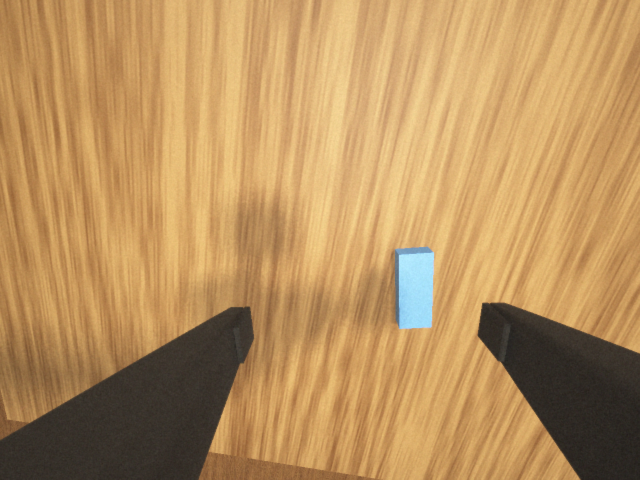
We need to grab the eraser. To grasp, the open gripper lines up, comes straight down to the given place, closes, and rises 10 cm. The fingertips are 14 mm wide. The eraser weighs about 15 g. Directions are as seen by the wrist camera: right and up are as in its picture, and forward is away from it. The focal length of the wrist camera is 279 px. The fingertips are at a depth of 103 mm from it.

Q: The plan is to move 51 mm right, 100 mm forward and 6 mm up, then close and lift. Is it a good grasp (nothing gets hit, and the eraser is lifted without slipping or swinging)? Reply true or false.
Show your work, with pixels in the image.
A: Open fingertips: [355, 274] and [471, 271]
Their height above the table: 7 mm
Way in: clear.
The fingers overlap it by 6 mm from their tips.
Width at the pads: 23 mm
Once gripped, the pads press on it head-on.
Weight: about 15 g
Center of mass: [413, 288], 13 mm horizontally from the middle of where it's gripped
The pads can hold that.
Answer: true

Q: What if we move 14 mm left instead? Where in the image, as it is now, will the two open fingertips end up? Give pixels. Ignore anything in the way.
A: [215, 322] and [439, 318]

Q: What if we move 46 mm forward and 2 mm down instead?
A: [272, 301] and [428, 298]

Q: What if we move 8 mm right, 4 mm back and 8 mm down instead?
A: [272, 348] and [510, 346]

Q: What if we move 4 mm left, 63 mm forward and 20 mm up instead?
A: [271, 258] and [410, 254]

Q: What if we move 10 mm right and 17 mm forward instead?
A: [285, 310] and [480, 307]

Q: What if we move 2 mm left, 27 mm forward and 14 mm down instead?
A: [261, 335] and [441, 333]

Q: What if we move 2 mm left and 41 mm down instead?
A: [247, 431] and [473, 432]

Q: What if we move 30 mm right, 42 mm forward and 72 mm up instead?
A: [329, 162] and [491, 155]
